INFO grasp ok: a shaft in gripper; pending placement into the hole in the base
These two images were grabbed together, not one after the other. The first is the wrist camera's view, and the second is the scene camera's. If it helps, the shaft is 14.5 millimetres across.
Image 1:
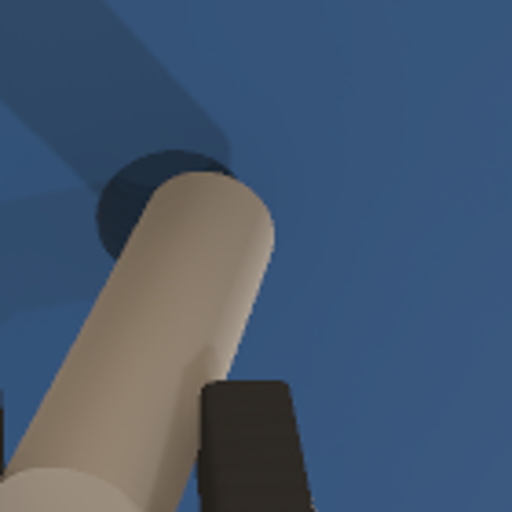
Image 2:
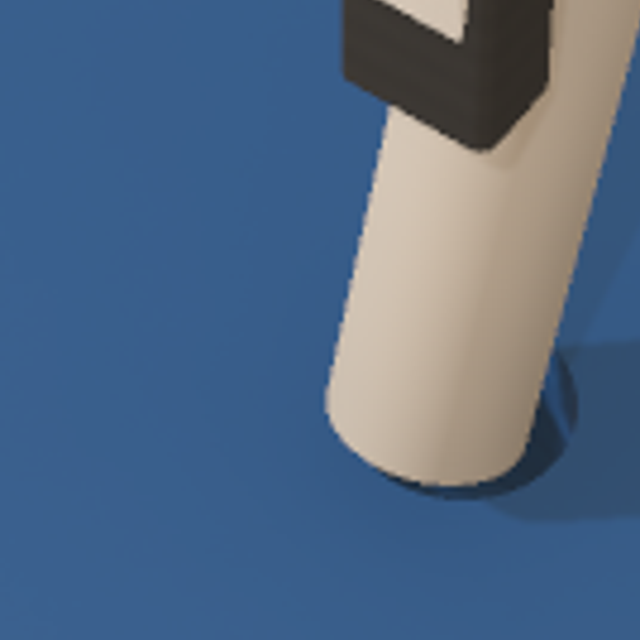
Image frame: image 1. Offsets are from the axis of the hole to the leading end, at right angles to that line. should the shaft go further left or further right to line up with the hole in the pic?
further left

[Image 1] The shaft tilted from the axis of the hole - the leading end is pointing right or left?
Right

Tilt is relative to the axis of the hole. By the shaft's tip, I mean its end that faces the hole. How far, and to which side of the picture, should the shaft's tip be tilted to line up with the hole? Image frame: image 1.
18° to the left

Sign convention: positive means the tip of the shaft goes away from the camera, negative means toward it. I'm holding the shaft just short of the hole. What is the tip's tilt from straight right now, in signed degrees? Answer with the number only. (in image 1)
4

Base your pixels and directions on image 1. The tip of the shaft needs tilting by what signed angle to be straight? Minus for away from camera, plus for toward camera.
+4°

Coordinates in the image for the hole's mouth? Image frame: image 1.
(172, 217)

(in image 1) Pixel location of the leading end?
(208, 230)

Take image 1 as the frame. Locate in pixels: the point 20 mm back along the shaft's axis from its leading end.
(164, 331)

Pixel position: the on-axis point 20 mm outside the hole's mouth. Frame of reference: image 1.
(187, 321)

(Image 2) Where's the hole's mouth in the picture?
(461, 402)

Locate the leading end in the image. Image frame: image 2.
(427, 416)

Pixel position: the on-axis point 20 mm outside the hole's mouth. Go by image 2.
(464, 223)

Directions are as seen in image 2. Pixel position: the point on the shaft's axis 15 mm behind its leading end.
(469, 245)

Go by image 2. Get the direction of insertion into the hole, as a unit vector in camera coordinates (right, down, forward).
[-0.06, 0.45, 0.89]

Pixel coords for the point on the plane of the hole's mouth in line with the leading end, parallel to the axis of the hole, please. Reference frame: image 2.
(427, 436)

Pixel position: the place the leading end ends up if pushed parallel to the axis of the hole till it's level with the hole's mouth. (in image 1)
(206, 218)

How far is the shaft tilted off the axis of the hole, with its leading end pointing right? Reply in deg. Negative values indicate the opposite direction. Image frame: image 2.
-11

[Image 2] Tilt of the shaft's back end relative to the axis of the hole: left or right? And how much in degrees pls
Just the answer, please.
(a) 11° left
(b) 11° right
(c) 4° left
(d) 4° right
b
